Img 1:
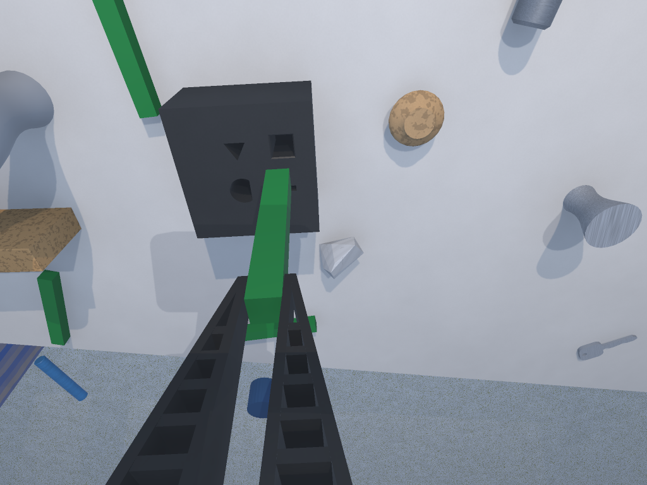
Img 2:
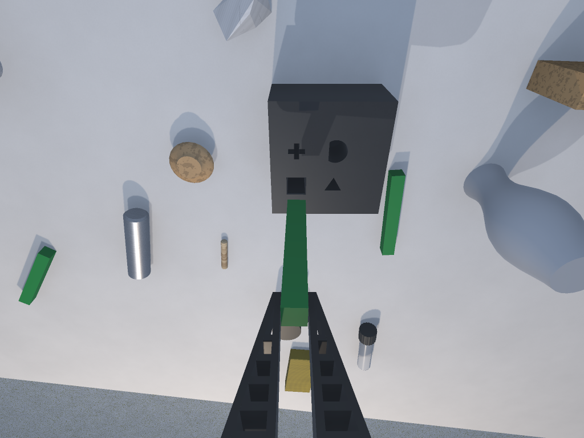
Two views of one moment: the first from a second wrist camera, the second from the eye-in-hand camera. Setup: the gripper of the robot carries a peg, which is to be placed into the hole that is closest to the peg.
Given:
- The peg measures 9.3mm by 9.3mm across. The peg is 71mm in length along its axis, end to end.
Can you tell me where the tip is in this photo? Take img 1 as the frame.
(278, 179)
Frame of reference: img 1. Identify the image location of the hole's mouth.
(282, 146)
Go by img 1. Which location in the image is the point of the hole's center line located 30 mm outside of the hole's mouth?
(277, 174)
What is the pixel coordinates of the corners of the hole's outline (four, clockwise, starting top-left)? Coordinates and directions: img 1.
(269, 135), (292, 134), (294, 156), (272, 157)
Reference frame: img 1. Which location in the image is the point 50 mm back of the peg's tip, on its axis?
(271, 257)
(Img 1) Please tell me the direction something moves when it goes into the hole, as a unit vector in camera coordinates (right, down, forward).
[-0.03, -0.59, 0.81]
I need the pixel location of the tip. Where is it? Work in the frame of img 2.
(296, 207)
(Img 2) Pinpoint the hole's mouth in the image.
(296, 186)
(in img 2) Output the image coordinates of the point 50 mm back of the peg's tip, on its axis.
(295, 274)
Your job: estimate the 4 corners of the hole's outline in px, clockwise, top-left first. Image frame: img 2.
(287, 178), (305, 178), (305, 193), (287, 193)
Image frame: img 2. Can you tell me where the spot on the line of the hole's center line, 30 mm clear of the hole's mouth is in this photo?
(296, 214)
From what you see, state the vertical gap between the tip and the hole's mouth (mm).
28.2 mm
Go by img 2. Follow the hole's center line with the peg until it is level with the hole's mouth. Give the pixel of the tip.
(296, 181)
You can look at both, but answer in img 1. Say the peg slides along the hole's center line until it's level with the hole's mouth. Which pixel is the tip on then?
(282, 152)
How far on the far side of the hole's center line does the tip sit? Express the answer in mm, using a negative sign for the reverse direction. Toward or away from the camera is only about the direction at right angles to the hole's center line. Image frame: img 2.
-3.0
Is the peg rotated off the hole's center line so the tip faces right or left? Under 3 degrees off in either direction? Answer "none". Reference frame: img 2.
none
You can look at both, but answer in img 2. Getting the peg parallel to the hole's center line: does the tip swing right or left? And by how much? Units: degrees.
Left, 1 degree
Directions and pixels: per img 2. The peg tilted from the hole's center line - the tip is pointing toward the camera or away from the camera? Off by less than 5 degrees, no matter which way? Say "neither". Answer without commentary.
neither
